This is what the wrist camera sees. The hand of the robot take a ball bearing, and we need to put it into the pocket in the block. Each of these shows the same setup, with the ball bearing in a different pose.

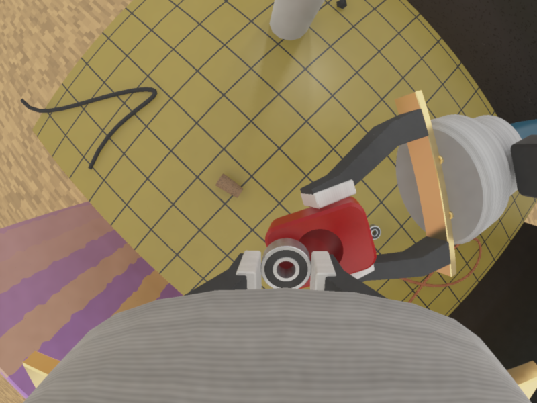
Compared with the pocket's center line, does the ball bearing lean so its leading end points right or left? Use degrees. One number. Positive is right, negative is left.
-4
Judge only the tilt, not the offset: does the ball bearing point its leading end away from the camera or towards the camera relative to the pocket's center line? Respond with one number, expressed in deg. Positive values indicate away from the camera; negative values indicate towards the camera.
0
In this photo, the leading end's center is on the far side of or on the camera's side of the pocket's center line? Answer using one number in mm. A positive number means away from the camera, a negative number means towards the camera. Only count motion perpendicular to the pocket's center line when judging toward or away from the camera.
3.5
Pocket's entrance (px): x=319, y=251
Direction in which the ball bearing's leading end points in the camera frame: [0.06, -0.21, 0.98]

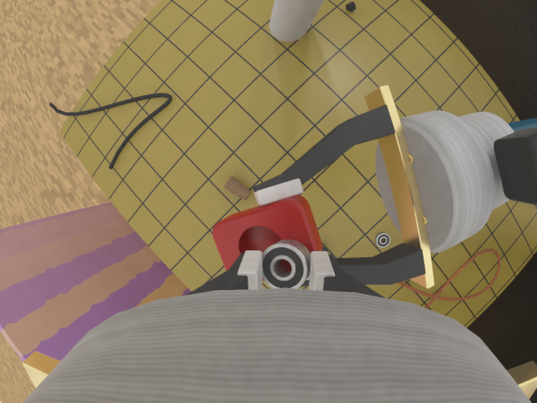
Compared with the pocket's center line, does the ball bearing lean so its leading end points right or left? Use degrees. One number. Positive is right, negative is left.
6
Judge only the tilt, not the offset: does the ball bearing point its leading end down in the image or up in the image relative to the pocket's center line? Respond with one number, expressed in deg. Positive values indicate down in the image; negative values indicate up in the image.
7
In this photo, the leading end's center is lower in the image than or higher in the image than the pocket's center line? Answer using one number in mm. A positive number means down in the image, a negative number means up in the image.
4.7
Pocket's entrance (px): x=260, y=248
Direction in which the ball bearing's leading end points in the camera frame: [0.36, -0.05, 0.93]

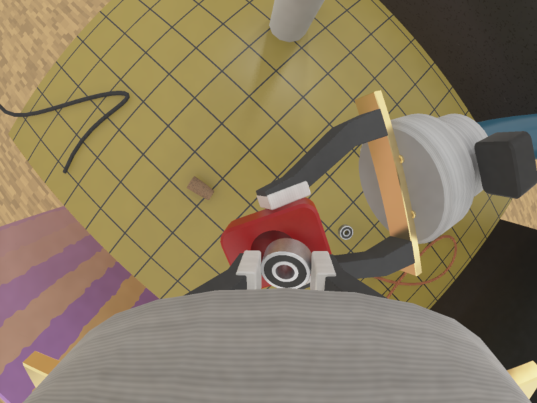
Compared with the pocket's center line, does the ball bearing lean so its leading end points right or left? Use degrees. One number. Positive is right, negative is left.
7
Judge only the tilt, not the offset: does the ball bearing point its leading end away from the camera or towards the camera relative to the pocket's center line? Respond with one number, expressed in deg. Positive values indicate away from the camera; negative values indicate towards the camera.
-16
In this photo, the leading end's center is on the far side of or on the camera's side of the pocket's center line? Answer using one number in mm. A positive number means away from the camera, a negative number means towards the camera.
0.2
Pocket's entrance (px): x=273, y=252
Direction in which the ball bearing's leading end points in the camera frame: [0.20, -0.45, 0.87]

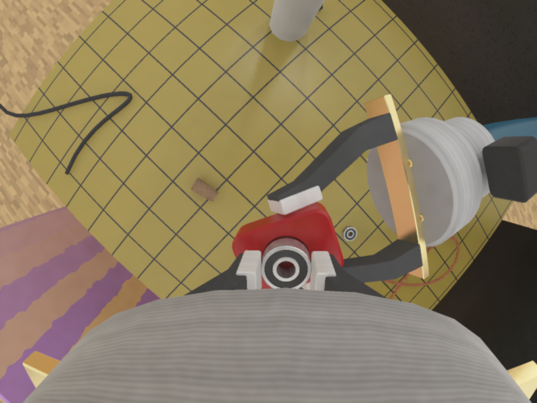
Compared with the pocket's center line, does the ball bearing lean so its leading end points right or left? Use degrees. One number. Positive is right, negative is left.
0
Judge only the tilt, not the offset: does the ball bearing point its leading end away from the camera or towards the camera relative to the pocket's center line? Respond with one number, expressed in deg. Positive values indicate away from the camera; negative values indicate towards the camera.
0
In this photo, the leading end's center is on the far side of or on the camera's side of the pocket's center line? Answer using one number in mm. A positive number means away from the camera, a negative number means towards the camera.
0.0
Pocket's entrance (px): x=286, y=258
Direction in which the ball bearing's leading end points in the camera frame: [0.06, -0.21, 0.98]

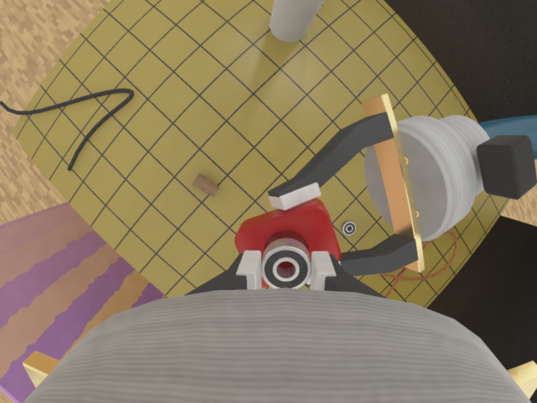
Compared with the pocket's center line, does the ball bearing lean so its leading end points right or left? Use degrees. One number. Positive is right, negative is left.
0
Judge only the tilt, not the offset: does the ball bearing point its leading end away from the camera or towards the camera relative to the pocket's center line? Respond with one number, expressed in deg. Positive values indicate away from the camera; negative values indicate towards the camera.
0
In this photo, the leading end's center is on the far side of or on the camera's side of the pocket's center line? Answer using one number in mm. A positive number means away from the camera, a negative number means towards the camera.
0.1
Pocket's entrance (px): x=286, y=251
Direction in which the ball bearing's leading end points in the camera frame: [0.06, -0.22, 0.97]
